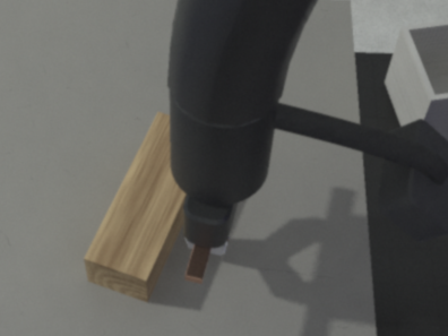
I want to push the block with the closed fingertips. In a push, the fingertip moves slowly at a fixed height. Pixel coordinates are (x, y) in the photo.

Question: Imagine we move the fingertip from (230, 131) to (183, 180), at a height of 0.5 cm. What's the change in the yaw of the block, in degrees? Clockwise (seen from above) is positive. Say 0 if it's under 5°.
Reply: 0
